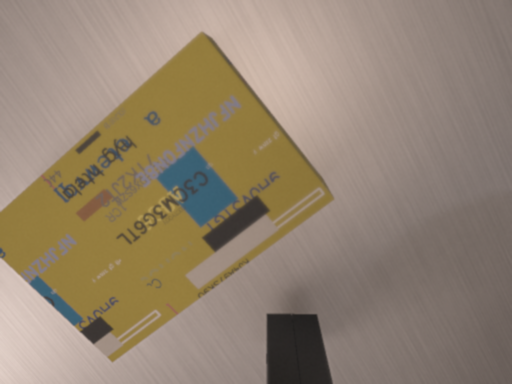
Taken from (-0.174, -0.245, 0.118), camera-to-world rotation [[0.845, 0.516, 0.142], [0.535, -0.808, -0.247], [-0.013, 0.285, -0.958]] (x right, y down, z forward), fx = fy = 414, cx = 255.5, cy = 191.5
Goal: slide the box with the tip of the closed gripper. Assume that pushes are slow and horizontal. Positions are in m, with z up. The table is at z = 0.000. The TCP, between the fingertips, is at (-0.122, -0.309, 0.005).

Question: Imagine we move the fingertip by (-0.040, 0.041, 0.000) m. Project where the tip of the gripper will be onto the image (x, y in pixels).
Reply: (252, 163)

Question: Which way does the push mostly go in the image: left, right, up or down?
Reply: up

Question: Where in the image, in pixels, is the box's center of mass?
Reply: (161, 204)

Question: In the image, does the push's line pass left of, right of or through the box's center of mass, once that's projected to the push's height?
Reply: Right of it

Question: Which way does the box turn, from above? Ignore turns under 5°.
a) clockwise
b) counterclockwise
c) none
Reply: b
